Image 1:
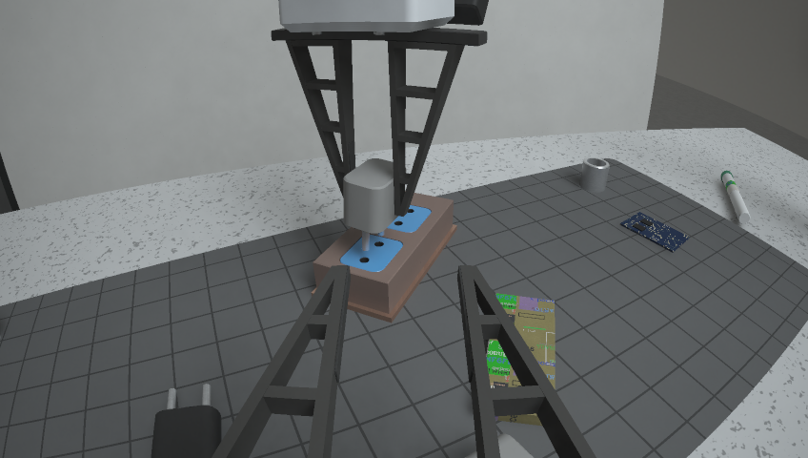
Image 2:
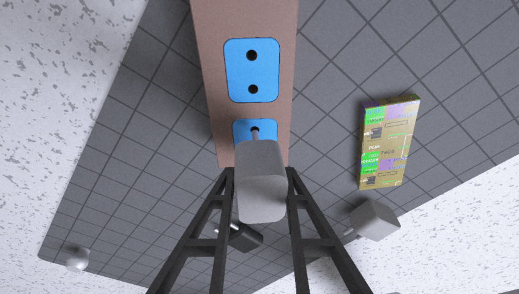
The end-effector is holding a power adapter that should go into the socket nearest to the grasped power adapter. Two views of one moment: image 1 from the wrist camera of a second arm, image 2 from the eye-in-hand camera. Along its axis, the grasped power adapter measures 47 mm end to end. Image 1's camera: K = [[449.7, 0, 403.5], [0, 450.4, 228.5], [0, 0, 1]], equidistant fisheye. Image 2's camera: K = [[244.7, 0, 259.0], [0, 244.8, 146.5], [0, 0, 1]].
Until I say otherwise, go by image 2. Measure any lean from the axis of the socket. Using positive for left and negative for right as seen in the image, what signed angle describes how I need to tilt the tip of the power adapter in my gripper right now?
-5°
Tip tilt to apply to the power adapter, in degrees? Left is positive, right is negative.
-5°
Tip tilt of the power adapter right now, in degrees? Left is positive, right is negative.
+5°
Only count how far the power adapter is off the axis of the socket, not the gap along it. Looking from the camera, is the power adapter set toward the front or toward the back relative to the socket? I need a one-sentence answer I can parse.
It is set toward the front.
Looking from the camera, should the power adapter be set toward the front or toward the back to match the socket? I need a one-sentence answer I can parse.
It should be set toward the back.
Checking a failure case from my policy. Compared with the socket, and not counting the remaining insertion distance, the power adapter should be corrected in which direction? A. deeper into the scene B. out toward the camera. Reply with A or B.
A
